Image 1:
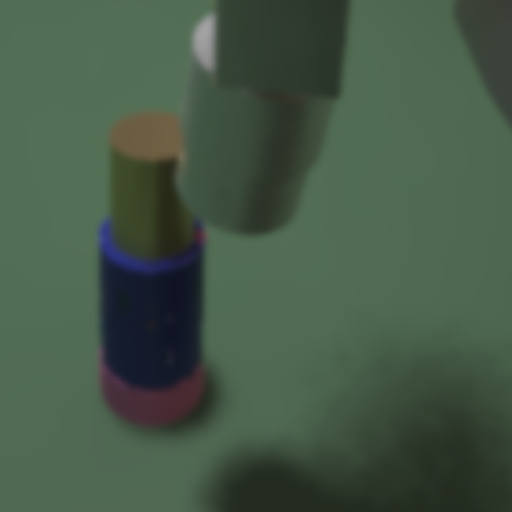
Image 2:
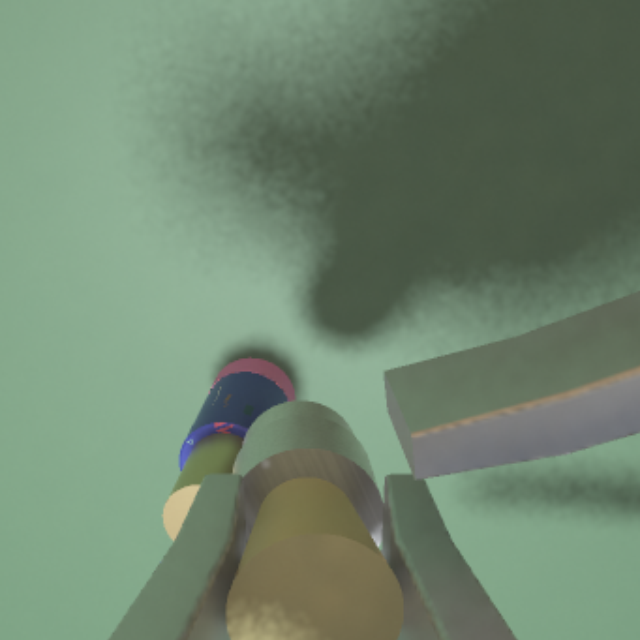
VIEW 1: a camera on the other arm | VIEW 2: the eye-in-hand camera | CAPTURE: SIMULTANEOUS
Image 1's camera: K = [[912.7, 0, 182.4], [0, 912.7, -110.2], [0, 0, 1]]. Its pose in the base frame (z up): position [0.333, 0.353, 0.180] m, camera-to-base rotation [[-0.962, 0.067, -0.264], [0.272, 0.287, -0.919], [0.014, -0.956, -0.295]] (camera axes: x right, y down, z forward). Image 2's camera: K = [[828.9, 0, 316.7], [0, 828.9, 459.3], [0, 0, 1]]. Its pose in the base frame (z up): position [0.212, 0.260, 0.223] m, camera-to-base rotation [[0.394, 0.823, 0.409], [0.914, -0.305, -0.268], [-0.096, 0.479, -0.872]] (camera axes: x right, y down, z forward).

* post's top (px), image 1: (152, 134)
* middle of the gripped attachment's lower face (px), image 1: (238, 186)
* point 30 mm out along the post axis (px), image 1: (153, 9)
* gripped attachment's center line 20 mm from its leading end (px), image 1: (256, 106)
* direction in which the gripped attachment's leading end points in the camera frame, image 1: [-0.14, 0.88, 0.45]
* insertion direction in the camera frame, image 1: [-0.01, 0.96, 0.29]
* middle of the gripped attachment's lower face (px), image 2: (299, 456)
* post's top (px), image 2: (204, 521)
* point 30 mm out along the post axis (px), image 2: (171, 605)
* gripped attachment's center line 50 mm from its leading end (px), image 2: (311, 570)
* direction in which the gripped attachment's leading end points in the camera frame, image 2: [-0.05, -0.35, 0.94]
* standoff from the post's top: 4.4 mm
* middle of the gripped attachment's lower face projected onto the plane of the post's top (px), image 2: (302, 446)
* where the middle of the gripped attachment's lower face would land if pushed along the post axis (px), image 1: (237, 206)
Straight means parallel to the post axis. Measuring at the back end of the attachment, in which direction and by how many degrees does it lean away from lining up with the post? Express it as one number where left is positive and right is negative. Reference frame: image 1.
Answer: -7.3°
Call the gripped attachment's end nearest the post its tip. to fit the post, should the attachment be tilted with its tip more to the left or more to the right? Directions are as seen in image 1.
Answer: right
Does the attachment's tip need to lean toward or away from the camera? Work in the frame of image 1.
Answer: It needs to lean toward the camera.
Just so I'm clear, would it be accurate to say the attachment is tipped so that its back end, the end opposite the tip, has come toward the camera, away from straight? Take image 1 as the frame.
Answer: Yes
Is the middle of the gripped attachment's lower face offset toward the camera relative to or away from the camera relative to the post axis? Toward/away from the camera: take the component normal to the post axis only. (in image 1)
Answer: toward
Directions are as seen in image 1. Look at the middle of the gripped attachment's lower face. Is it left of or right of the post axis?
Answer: right
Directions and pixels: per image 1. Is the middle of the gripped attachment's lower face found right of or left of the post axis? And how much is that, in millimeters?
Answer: right, 17.8 mm
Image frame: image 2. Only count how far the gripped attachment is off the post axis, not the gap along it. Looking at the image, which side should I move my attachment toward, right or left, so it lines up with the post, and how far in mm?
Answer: Left, 15.2 mm
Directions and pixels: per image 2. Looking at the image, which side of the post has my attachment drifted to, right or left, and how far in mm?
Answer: Right, 15.2 mm
